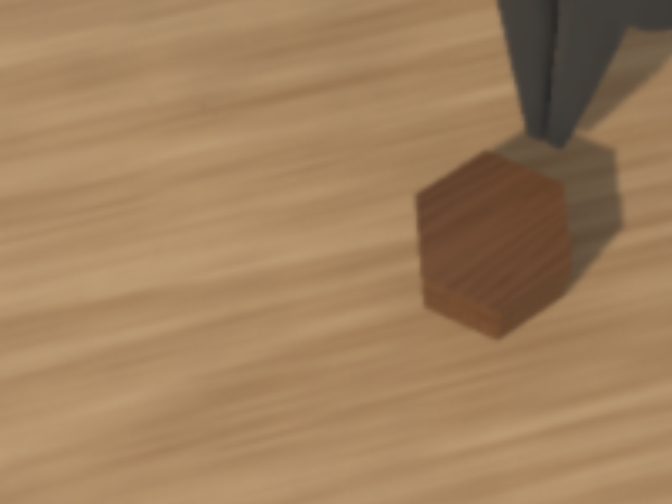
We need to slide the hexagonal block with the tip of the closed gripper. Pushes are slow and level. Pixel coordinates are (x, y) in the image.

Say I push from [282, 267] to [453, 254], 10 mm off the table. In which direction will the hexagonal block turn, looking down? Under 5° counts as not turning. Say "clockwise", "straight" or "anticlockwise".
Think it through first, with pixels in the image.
In the image, it goes mostly right.
The center of mass is at [491, 247].
The push's line passes through the center of mass.
Pushing right, through the center of mass, slides it with almost no turn.
Answer: straight
